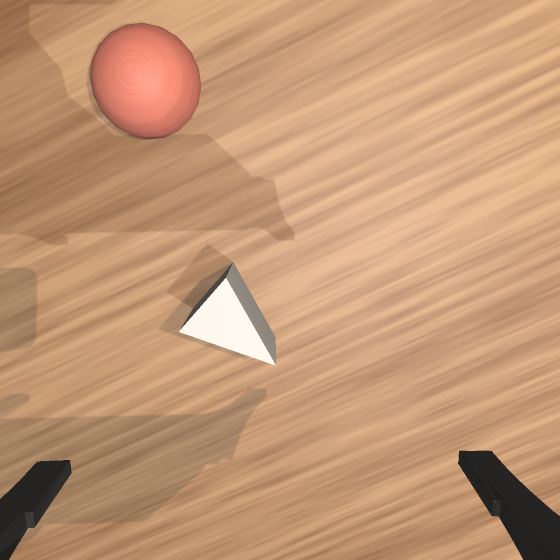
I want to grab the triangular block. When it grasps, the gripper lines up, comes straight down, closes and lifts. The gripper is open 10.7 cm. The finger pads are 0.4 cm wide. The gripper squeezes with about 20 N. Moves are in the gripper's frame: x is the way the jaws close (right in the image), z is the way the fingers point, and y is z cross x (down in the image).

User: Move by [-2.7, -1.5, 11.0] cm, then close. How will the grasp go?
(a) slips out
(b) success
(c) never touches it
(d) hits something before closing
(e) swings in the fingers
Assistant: c

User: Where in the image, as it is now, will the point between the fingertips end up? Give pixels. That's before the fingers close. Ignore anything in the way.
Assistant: [213, 305]
